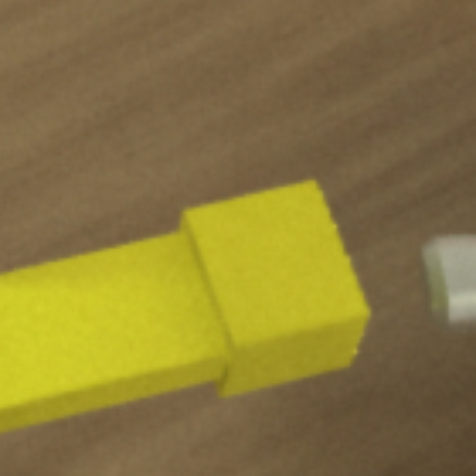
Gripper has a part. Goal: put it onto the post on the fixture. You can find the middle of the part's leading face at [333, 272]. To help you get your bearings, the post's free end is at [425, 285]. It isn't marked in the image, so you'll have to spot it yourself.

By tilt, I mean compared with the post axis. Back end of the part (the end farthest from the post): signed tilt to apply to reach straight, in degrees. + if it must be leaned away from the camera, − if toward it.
7°
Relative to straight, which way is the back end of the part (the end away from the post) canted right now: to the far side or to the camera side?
Camera side
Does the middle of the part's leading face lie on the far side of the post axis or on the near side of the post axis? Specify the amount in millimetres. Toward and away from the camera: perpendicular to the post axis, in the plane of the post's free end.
far side, 0.5 mm
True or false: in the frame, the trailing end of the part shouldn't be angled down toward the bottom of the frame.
True
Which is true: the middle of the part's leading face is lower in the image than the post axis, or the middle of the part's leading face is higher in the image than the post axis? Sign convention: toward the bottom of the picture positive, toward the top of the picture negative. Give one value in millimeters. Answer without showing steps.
-1.8
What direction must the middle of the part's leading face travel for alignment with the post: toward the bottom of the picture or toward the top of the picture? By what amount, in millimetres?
down, 1.8 mm
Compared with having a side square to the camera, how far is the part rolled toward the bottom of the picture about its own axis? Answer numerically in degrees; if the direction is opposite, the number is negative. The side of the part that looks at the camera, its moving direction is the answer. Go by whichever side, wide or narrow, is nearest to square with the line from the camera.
-24
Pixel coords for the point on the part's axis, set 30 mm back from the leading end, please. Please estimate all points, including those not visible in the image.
[64, 337]
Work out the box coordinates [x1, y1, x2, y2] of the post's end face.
[418, 251, 432, 319]
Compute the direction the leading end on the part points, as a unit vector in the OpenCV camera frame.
[0.96, -0.18, 0.20]
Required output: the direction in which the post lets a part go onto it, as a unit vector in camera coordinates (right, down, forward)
[1.00, -0.04, 0.05]
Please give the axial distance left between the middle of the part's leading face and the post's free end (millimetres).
9.6 mm
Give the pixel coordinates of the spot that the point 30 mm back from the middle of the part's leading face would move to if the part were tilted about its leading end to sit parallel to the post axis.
[52, 286]
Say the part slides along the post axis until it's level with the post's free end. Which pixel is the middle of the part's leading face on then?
[422, 267]
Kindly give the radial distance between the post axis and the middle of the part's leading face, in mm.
1.9 mm
